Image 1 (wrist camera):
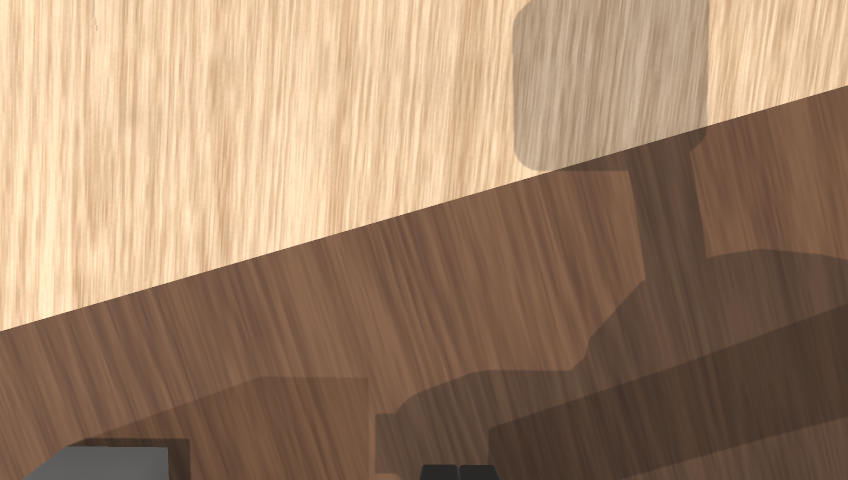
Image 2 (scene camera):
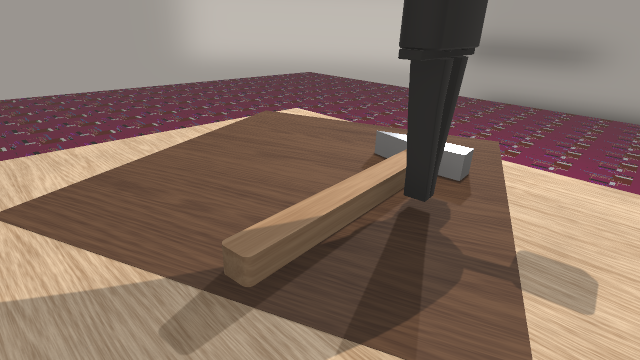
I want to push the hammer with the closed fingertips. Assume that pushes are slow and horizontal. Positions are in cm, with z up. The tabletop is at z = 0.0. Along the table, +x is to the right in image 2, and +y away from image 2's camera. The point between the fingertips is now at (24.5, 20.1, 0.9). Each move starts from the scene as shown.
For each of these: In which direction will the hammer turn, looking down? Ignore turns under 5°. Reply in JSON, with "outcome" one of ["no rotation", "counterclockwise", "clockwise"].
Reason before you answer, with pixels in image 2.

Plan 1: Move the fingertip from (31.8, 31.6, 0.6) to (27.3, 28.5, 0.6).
Center of mass: (419, 159)
Path: (458, 154) to (425, 163)
Looking along the push, its line passes 0.1 cm right of the center of mass.
That leaves almost no lever to turn it.
Answer: {"outcome": "no rotation"}

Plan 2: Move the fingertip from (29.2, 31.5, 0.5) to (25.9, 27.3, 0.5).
Center of mass: (419, 159)
Path: (435, 155) to (414, 167)
Looking along the push, its line passes 0.1 cm right of the center of mass.
That leaves almost no lever to turn it.
Answer: {"outcome": "no rotation"}

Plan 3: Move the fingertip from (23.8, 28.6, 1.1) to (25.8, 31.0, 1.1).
Center of mass: (419, 159)
Path: (392, 157) to (406, 150)
Looking along the push, its line passes 2.5 cm left of the center of mass.
Pushing on the left turns it clockwise.
Answer: {"outcome": "clockwise"}

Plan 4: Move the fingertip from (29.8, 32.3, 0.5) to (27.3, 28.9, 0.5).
Center of mass: (419, 159)
Path: (438, 153) to (424, 163)
Looking along the push, its line passes 0.1 cm left of the center of mass.
That leaves almost no lever to turn it.
Answer: {"outcome": "no rotation"}

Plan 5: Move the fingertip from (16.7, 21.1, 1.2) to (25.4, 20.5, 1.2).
Center of mass: (419, 159)
Path: (323, 182) to (428, 189)
Looking along the push, its line passes 7.3 cm right of the center of mass.
Pushing on the right turns it counterclockwise.
Answer: {"outcome": "counterclockwise"}

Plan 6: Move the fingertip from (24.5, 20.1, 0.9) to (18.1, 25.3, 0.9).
Center of mass: (419, 159)
Path: (418, 194) to (338, 169)
Looking along the push, its line passes 7.1 cm left of the center of mass.
Pushing on the left turns it clockwise.
Answer: {"outcome": "clockwise"}

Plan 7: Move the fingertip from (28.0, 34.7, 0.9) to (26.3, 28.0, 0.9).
Center of mass: (419, 159)
Path: (417, 142) to (417, 161)
Looking along the push, its line passes 0.1 cm right of the center of mass.
That leaves almost no lever to turn it.
Answer: {"outcome": "no rotation"}

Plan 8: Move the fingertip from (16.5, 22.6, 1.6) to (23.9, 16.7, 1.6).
Center of mass: (419, 159)
Path: (322, 171) to (423, 205)
Looking along the push, its line passes 10.1 cm right of the center of mass.
Pushing on the right turns it counterclockwise.
Answer: {"outcome": "counterclockwise"}
